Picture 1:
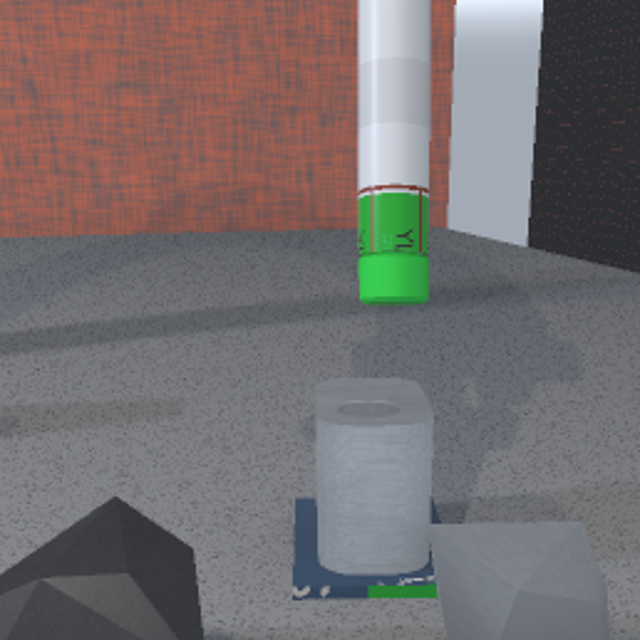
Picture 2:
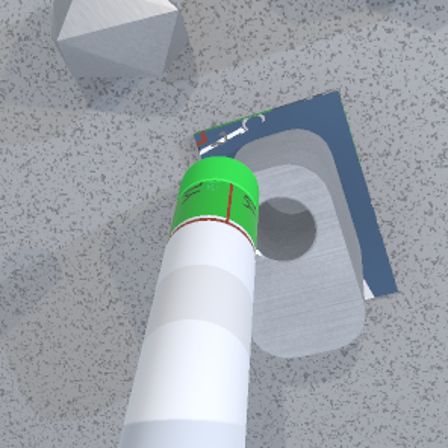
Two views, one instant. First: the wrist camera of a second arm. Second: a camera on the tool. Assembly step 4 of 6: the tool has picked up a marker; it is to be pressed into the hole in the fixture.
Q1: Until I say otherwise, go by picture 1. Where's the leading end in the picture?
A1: (393, 303)
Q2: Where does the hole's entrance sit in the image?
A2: (368, 408)
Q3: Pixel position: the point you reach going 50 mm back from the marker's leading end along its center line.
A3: (394, 98)
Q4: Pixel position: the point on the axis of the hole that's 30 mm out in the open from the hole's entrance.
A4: (369, 304)
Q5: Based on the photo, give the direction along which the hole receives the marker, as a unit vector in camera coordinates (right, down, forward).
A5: [0.00, 0.94, 0.35]
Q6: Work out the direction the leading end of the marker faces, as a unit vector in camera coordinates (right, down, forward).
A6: [0.00, 0.99, 0.12]
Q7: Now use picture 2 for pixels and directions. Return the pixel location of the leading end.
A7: (219, 189)
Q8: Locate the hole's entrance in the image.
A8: (281, 230)
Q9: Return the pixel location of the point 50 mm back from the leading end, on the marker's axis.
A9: (198, 334)
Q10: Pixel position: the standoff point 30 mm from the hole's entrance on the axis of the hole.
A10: (272, 272)
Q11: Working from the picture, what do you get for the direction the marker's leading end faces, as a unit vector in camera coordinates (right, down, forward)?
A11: [0.11, -0.50, 0.86]
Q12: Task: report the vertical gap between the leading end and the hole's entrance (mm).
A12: 34.3 mm
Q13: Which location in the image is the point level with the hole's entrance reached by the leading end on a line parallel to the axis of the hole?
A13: (238, 153)
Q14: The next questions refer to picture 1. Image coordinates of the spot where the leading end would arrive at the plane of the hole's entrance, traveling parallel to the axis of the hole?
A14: (391, 432)
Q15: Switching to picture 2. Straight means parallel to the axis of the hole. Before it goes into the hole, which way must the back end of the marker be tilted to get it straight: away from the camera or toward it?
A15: The back end must be tilted 11° toward the camera.
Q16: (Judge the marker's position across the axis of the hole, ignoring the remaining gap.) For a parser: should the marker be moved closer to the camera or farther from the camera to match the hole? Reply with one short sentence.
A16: It should be moved farther from the camera.
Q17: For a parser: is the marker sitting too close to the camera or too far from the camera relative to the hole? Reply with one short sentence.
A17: It is too close to the camera.
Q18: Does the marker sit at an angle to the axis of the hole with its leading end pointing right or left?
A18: Left
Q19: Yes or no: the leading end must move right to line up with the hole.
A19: Yes
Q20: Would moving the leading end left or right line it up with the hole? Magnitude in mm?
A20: Right, 17.5 mm
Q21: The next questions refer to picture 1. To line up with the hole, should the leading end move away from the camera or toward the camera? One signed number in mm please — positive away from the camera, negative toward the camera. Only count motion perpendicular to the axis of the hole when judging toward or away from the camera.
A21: 23.4
